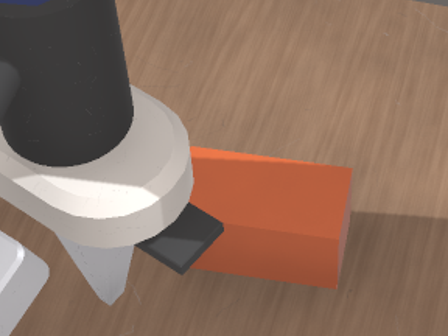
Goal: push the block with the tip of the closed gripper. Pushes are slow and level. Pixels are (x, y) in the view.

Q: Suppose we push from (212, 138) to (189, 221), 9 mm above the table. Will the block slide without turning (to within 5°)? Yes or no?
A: No
